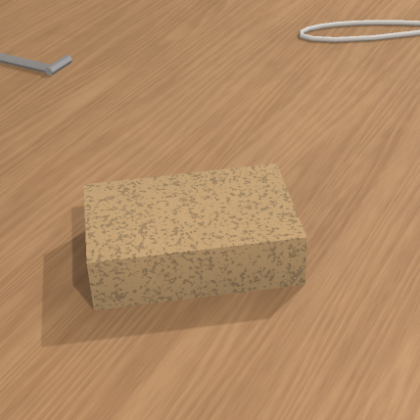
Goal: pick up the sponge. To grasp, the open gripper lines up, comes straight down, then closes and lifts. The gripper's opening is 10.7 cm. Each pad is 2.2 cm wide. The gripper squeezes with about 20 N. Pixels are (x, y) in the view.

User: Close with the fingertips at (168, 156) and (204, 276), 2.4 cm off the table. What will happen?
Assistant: It's held firmly, and lifts cleanly.
